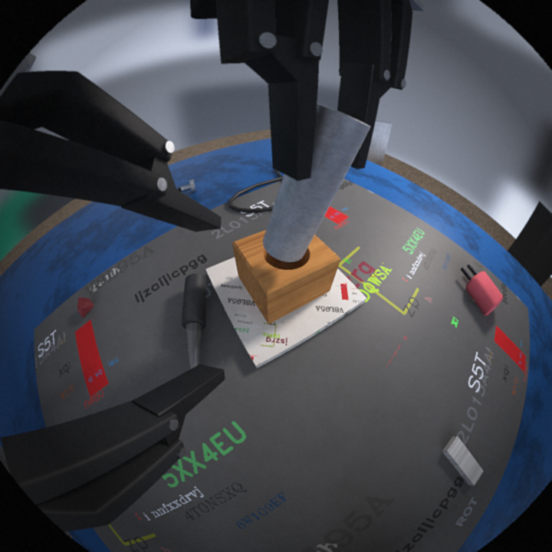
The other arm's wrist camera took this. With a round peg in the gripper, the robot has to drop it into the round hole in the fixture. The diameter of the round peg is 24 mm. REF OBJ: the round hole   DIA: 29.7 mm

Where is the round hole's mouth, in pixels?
(286, 252)
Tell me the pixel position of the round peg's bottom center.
(284, 245)
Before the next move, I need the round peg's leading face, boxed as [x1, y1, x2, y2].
[262, 230, 304, 261]
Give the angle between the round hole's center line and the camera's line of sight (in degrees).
46°
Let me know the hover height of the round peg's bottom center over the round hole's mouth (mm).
14.4 mm
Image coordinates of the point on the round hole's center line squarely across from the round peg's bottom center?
(287, 234)
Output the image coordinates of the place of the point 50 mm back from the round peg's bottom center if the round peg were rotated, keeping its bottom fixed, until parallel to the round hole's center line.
(288, 155)
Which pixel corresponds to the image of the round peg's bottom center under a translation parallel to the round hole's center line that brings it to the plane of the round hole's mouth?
(283, 263)
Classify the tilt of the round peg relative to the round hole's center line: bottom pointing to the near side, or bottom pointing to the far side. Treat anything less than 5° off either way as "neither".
neither
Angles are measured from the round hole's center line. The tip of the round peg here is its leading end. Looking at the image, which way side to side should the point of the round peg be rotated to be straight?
Right
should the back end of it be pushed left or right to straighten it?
left
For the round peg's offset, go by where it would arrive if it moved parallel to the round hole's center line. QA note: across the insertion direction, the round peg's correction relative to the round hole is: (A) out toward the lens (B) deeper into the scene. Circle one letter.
B
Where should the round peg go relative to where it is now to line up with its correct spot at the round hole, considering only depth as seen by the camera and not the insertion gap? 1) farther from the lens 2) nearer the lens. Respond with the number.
1
